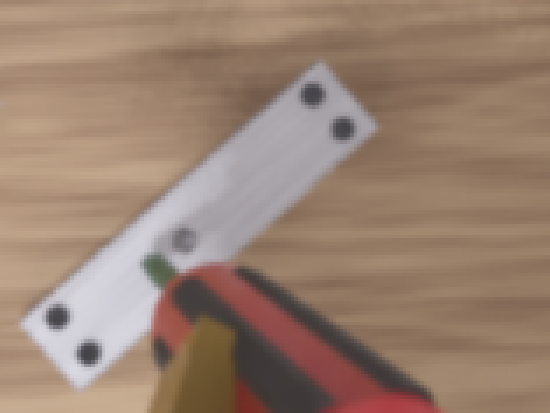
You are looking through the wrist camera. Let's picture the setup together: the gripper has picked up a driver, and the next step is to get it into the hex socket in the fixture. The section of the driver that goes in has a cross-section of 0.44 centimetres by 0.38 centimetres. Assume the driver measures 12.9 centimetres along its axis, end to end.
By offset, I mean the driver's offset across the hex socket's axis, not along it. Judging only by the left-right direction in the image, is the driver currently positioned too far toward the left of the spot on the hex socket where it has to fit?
Yes
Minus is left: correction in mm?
5 mm
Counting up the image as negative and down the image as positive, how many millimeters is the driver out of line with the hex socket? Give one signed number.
+4 mm
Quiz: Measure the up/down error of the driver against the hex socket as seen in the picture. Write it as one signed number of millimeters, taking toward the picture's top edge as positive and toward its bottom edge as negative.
-4 mm
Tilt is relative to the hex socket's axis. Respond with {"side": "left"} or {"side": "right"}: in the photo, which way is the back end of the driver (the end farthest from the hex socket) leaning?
{"side": "right"}
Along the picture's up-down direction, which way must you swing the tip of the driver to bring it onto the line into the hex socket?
Downward
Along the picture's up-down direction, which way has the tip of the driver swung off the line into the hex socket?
Upward
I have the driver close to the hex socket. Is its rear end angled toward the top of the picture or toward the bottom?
Bottom
